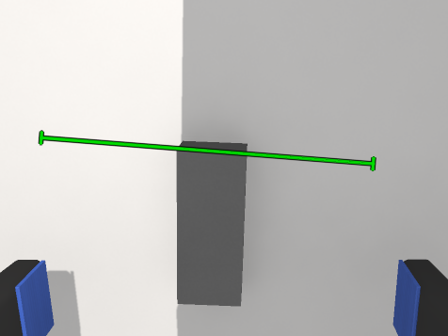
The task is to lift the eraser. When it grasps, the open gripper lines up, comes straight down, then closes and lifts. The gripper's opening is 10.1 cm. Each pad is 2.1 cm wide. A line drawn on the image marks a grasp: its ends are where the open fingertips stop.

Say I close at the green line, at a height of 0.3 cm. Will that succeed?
Yes
